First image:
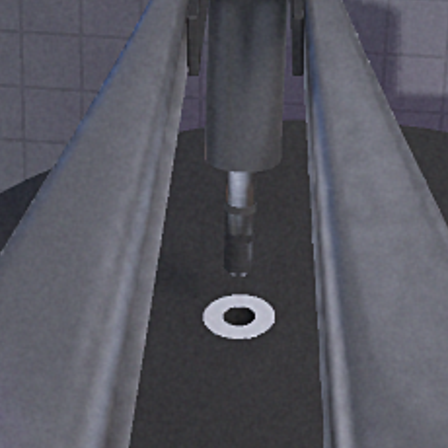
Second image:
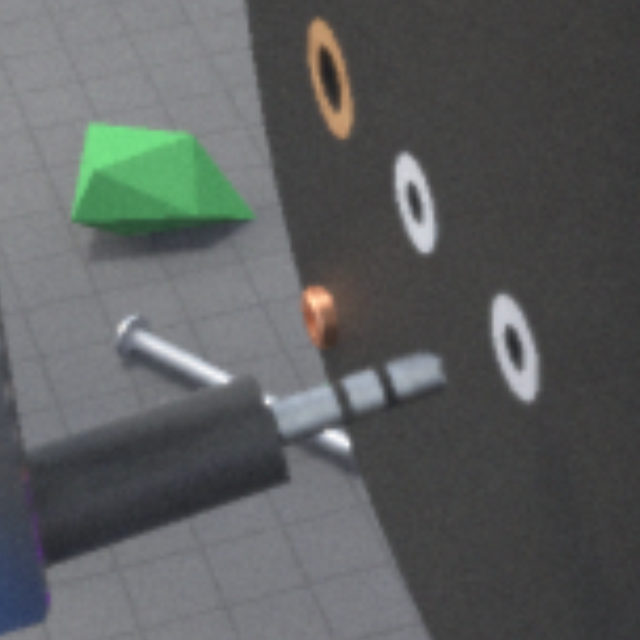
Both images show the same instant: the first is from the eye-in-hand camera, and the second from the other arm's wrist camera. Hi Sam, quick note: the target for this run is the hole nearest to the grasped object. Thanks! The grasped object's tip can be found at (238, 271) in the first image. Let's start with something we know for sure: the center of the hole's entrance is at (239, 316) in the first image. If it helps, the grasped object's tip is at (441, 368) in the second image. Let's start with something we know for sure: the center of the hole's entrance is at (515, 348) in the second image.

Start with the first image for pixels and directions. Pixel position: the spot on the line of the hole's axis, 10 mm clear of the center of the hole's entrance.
(238, 242)
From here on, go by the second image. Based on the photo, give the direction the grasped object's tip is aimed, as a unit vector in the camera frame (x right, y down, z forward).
[0.93, -0.34, 0.16]
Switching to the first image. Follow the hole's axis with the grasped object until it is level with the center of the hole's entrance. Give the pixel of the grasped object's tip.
(238, 316)
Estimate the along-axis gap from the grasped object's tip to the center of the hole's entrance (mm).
6 mm
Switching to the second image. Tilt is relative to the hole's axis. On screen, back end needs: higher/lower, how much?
Higher, 4°
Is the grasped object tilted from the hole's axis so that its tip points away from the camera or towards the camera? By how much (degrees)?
towards, 6°
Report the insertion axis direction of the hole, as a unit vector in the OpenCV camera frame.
[0.92, -0.28, 0.26]
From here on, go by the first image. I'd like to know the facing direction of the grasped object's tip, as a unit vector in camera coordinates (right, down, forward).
[-0.04, 0.98, 0.19]
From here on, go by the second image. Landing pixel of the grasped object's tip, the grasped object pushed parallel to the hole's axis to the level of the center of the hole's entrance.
(515, 347)
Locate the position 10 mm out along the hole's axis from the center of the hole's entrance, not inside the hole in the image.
(395, 381)
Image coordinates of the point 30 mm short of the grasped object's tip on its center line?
(66, 498)
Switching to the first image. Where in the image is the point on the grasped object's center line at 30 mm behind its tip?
(247, 22)
